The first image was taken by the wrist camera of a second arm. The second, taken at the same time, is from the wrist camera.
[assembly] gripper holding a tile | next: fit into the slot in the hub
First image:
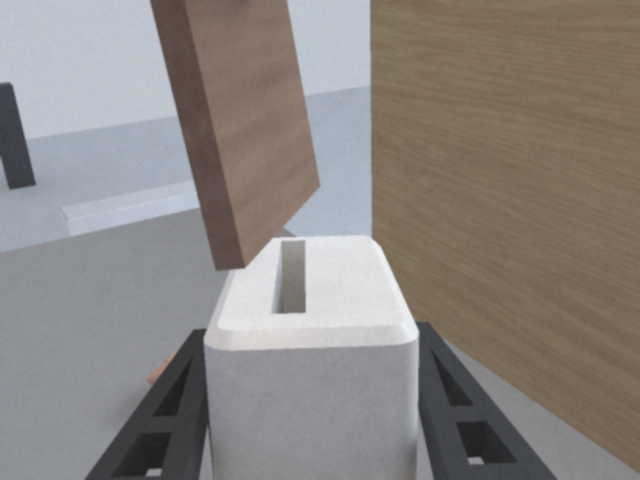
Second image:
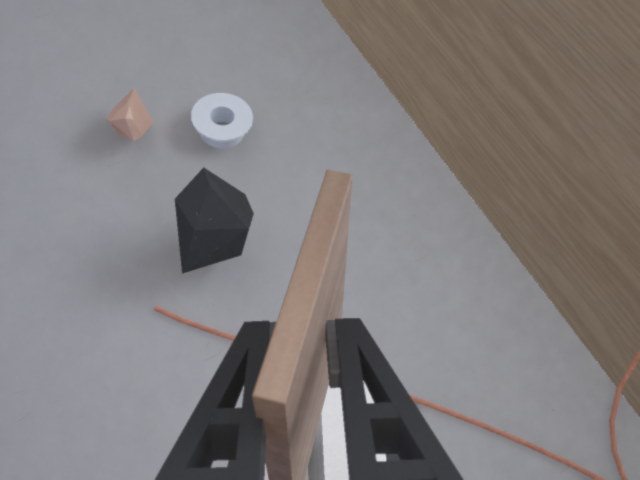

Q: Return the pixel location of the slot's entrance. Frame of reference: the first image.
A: [291, 270]
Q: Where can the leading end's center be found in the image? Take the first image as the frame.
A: [277, 222]
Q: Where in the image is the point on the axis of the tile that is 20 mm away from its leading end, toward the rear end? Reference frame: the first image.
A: [254, 111]
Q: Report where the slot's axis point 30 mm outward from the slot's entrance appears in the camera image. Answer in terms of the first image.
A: [285, 107]
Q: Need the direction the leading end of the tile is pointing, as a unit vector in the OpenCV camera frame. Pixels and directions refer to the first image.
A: [0.17, 0.93, 0.31]
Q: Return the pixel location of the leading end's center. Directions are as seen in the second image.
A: [309, 418]
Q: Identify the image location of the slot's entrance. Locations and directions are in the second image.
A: [312, 426]
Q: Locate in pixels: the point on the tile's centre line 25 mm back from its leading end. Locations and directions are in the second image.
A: [309, 376]
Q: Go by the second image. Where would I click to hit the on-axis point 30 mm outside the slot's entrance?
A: [331, 370]
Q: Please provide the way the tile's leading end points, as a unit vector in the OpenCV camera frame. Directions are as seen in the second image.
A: [-0.01, 0.59, 0.81]
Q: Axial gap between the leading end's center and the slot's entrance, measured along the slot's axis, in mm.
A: 9.9 mm
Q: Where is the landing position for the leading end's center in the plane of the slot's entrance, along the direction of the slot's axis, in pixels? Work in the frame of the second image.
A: [304, 435]
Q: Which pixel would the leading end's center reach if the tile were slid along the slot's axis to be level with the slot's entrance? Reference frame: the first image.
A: [279, 274]
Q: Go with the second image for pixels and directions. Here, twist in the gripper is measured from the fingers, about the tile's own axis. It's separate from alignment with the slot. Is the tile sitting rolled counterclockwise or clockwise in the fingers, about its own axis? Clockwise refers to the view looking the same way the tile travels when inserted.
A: clockwise
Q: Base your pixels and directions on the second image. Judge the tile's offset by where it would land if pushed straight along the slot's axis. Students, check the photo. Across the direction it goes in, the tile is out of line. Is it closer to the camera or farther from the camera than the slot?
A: Closer
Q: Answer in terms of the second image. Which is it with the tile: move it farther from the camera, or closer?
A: Move it farther from the camera, 3.0 mm.
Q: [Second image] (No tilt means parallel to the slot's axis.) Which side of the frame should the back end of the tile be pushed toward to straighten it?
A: Right
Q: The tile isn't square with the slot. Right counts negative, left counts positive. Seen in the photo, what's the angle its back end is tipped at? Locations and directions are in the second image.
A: 7°
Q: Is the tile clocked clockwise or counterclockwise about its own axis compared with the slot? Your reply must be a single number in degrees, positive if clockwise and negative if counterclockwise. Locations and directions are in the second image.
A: 16
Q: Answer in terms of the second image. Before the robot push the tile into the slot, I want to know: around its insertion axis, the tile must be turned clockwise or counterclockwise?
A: Counterclockwise
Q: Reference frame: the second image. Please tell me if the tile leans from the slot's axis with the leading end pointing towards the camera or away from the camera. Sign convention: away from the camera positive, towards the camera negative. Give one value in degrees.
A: 7
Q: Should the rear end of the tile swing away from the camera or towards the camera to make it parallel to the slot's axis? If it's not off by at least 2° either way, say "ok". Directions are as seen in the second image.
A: away
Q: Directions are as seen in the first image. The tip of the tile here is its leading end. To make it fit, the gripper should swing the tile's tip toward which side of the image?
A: Left
